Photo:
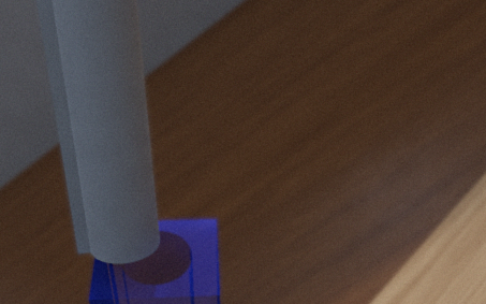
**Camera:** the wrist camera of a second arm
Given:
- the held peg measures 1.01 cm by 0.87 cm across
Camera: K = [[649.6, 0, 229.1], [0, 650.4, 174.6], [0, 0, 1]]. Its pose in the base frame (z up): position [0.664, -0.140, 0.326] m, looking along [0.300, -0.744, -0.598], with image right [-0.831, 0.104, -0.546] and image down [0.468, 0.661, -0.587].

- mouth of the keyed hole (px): [156, 256]
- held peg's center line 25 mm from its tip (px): [100, 46]
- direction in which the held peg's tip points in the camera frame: [0.03, 0.89, 0.45]
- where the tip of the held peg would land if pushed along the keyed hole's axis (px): [126, 251]

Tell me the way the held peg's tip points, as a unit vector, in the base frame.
[0.52, 0.26, -0.81]

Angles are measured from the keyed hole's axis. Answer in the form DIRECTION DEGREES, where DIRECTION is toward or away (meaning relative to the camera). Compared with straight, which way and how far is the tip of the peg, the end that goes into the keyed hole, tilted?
toward 15

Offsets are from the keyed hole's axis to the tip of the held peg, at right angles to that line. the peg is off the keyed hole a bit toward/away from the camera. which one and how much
away, 2 mm

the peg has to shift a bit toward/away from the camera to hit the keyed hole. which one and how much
toward, 2 mm

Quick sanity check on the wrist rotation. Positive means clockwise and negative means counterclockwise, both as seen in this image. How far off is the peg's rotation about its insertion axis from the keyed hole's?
-6°

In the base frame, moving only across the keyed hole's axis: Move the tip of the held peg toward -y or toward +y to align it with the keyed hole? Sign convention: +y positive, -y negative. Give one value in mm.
1

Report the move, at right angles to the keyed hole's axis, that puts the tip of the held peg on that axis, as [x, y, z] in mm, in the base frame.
[-3.2, 1.3, -2.1]
